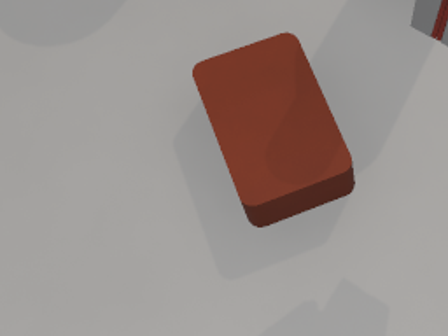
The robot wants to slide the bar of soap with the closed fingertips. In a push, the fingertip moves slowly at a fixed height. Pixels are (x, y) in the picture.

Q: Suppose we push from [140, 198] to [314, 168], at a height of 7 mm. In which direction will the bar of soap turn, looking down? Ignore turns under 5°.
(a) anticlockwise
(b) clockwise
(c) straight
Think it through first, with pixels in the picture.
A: In the picture, it goes mostly right.
The center of mass is at [273, 127]. Projected to the push's height, it's at [275, 132].
The push's line passes below the center of mass.
Pushing right, below the center of mass, turns it counterclockwise.
Answer: a
